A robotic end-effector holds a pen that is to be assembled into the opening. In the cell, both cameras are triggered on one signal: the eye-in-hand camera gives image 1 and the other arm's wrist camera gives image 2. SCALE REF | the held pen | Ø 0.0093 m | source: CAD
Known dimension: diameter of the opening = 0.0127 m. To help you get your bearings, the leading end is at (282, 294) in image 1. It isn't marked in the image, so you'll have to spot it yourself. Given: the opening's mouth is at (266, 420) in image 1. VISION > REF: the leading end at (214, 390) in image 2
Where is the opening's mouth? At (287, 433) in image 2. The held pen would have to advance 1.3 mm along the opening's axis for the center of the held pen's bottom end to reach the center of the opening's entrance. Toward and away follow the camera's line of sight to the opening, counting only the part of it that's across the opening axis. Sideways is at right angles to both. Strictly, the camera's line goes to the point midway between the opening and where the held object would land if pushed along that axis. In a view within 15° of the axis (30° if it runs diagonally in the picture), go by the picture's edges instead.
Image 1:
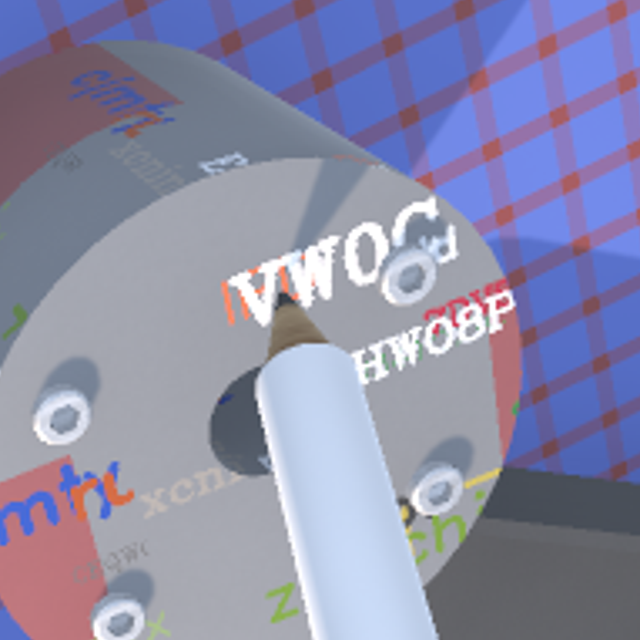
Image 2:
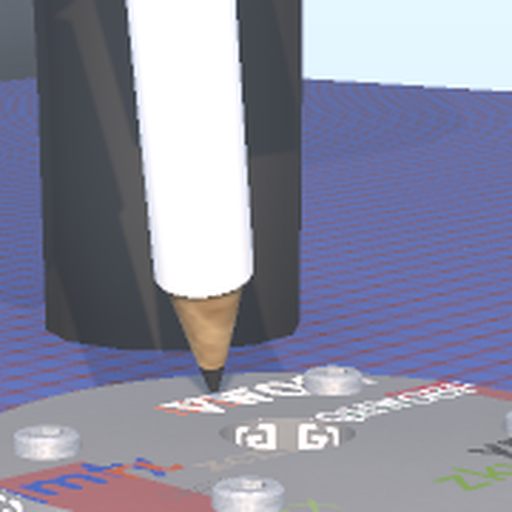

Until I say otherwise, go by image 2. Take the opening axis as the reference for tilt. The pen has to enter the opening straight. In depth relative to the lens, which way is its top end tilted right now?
Toward the lens
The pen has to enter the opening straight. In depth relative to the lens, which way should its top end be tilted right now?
Away from the lens
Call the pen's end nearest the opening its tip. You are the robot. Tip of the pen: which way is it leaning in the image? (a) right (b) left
a
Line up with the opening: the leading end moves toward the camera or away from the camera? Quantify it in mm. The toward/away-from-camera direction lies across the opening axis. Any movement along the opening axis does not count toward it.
toward, 12.2 mm
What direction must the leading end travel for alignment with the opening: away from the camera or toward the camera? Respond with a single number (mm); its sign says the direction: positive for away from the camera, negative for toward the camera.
-12.2
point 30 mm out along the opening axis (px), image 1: (410, 561)
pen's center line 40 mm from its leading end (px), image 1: (363, 596)
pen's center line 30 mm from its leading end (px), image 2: (189, 103)
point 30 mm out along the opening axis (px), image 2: (292, 96)
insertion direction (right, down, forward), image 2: [0.01, 0.93, 0.37]
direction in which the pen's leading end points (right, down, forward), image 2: [0.10, 0.74, 0.67]
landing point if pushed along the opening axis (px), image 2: (214, 403)
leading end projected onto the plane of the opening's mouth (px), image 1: (276, 289)
